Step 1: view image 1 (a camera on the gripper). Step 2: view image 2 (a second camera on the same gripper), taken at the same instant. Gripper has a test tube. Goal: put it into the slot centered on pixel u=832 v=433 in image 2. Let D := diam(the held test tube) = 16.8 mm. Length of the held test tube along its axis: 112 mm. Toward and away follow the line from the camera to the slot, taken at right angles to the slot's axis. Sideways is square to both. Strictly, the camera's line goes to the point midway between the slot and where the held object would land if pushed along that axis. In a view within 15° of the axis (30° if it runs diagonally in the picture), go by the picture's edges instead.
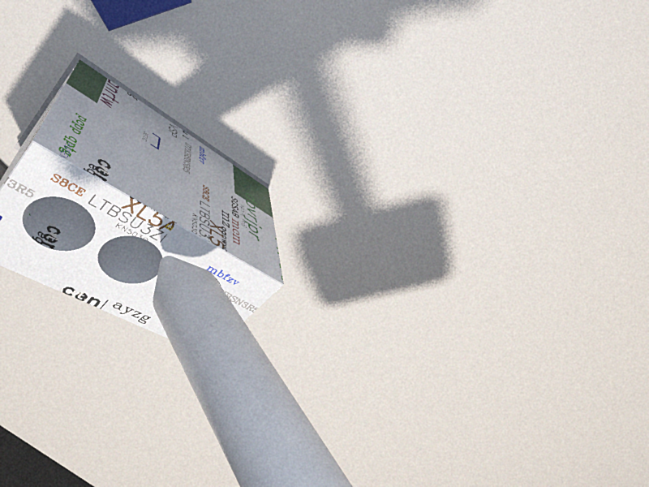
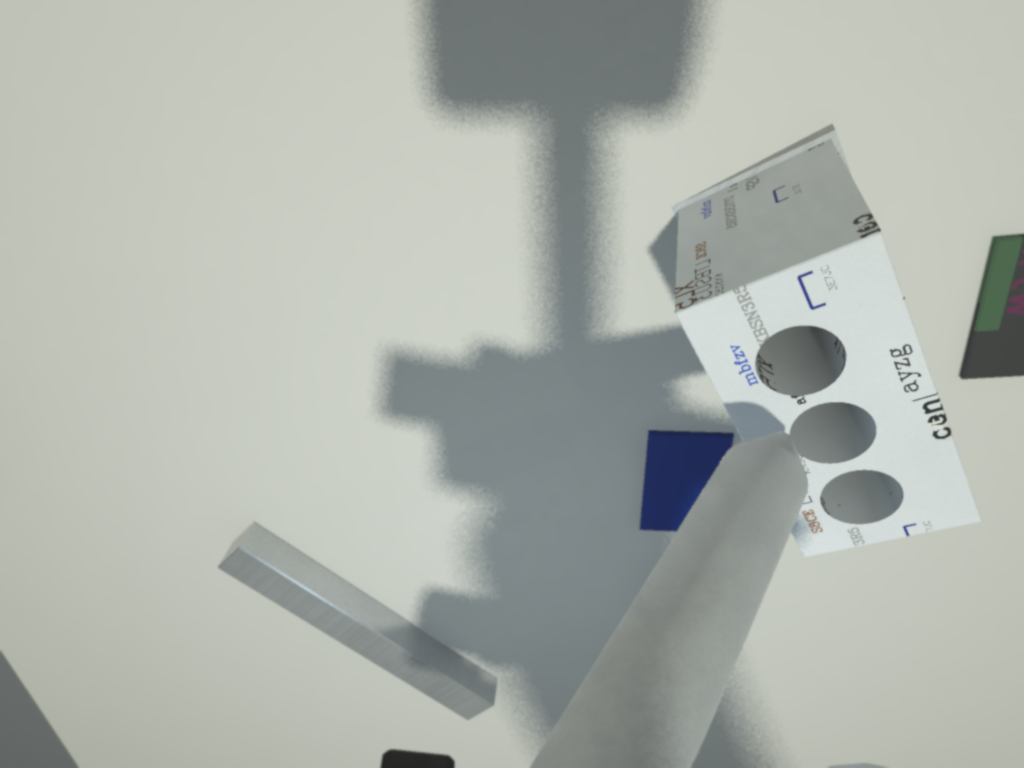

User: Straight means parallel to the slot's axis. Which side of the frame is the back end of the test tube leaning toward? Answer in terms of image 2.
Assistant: Left

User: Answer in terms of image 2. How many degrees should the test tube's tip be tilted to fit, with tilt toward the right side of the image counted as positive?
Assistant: -17°

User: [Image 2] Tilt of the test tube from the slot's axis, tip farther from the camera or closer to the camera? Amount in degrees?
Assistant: farther, 13°

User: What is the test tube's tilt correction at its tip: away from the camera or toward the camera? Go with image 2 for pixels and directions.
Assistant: The tip needs 13° toward the camera.

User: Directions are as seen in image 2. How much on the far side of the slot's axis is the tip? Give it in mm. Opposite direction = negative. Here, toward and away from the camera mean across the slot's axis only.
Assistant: -4.6

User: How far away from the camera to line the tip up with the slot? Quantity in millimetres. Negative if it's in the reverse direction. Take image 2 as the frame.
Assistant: 4.6

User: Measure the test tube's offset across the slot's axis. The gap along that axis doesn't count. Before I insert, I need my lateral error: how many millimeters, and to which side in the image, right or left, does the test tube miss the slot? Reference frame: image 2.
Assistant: 10.0 mm, left

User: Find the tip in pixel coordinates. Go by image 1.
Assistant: [167, 262]

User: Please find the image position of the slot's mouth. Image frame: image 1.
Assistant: [130, 260]

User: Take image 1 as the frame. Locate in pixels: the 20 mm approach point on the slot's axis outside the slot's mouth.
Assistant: [121, 311]

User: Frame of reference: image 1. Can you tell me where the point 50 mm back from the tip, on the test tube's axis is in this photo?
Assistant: [242, 393]

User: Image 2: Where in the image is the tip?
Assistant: [782, 440]

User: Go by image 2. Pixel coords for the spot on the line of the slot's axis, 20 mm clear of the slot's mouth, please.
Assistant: [849, 499]

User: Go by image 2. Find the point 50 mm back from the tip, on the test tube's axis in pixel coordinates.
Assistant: [703, 592]

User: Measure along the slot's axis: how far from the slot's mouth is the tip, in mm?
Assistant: 5.1 mm

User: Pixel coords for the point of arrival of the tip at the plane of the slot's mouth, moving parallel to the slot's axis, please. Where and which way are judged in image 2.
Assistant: [780, 425]

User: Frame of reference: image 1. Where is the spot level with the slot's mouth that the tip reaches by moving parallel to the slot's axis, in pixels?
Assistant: [168, 250]

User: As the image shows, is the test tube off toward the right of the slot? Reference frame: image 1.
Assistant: Yes

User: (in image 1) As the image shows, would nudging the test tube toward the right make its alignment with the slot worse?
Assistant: Yes
